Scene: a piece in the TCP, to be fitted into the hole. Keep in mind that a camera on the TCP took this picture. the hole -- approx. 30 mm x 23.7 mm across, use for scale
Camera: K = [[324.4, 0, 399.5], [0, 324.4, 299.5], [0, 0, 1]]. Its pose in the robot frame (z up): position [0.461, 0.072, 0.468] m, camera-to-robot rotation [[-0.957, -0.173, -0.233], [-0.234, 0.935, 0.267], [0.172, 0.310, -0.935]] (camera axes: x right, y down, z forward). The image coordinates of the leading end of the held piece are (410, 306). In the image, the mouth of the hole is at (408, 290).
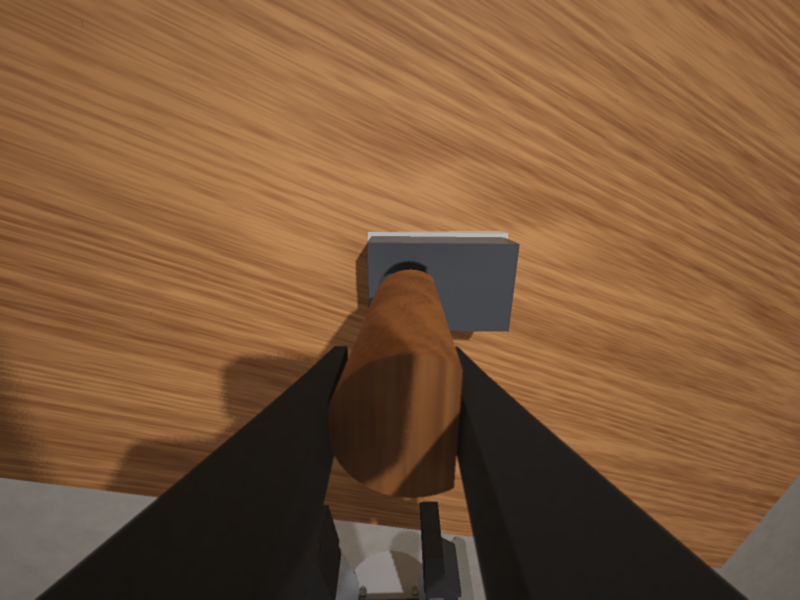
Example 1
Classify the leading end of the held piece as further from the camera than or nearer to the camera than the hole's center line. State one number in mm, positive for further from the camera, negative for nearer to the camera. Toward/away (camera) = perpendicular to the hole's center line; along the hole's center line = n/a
-5.4

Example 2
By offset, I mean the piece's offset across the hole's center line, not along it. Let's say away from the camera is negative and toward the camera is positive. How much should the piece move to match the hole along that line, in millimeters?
-5.4 mm

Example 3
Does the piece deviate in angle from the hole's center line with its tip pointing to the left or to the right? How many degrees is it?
1° right

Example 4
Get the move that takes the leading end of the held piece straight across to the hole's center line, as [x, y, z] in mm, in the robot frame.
[-1.4, 5.2, 0.0]

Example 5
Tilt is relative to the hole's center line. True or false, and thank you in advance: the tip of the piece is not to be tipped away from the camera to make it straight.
True

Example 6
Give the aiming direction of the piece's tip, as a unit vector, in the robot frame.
[-0.21, 0.00, -0.98]

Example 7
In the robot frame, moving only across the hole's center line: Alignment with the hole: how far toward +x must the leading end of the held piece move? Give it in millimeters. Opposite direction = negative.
-1.4

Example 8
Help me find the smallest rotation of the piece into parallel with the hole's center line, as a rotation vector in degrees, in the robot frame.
[-2, -2, 0]

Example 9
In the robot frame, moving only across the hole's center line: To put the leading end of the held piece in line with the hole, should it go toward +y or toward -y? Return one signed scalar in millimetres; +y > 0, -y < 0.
5.2
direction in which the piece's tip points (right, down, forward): [0.03, -0.27, 0.96]
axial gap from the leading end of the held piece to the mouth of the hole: 39.7 mm
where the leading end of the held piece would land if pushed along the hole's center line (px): (408, 280)
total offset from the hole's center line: 5.4 mm
